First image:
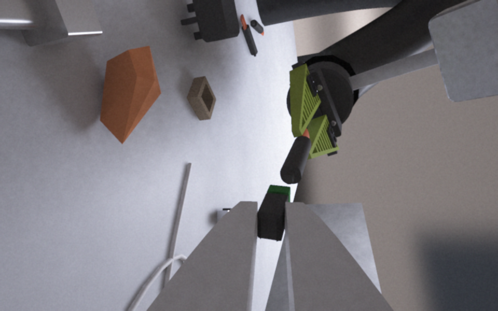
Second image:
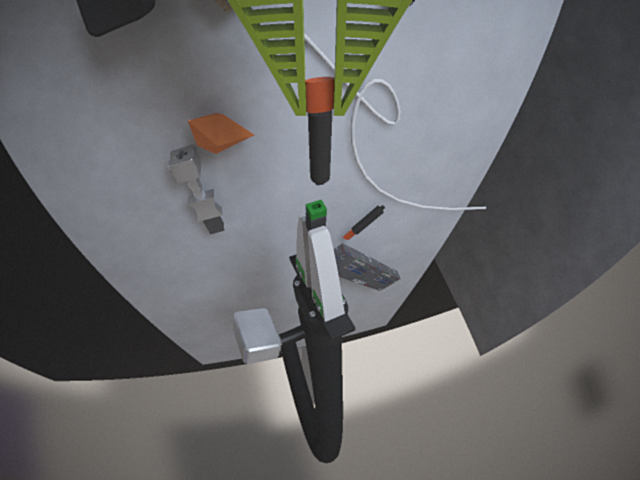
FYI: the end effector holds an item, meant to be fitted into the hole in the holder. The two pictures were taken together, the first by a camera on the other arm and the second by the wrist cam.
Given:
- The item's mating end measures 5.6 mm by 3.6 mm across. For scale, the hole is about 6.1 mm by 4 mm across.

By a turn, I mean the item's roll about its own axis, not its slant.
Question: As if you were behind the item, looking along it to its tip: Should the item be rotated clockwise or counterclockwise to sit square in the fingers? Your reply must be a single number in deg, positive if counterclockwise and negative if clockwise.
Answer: -14
